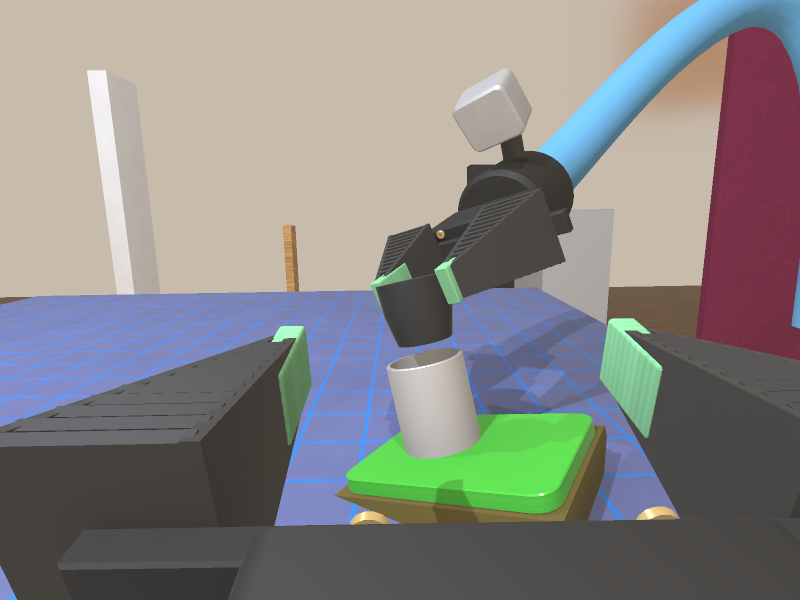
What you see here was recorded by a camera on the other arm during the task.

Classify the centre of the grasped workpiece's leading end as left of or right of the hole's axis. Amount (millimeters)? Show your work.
Leading end at (425, 340), hole at (423, 358)
Gap along the axis ≈ 8.4 mm
Pushed straight in, it lands at (429, 357)
Its miss has a component of 5.3 px right
Scale that way ≈ 2.13 px/mm
Offset = 5.3 / 2.13 = 2.5 mm
Answer: right, 2.5 mm

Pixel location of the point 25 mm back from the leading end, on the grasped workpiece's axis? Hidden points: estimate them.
(413, 288)

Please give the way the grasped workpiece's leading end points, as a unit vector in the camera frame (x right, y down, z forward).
[0.22, 0.97, 0.05]

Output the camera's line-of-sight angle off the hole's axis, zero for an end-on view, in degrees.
79°

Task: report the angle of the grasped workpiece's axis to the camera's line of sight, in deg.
81°

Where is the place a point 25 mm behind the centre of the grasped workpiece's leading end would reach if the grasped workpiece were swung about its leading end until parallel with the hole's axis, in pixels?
(413, 288)
